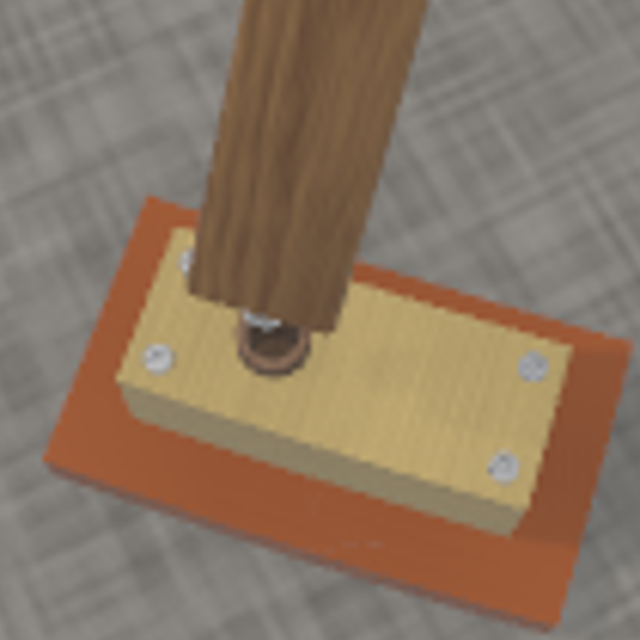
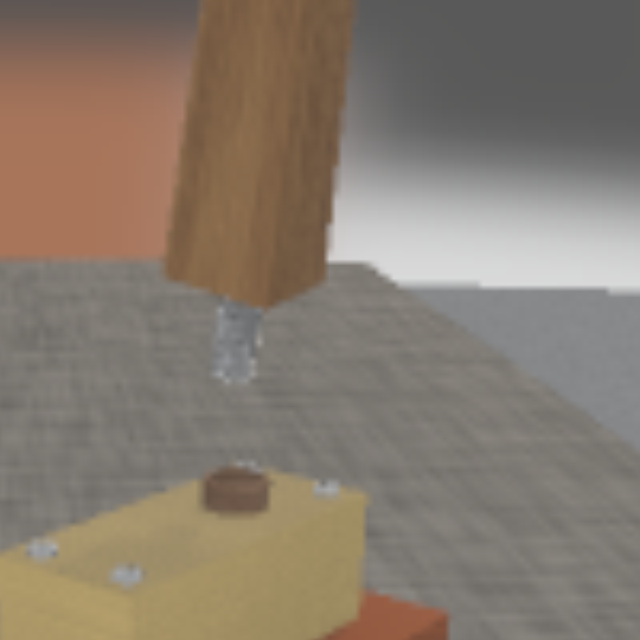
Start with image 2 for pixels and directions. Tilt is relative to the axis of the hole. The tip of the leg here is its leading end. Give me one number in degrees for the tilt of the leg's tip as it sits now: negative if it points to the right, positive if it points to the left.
+5°
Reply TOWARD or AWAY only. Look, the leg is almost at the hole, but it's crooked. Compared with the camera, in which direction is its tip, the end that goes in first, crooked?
AWAY
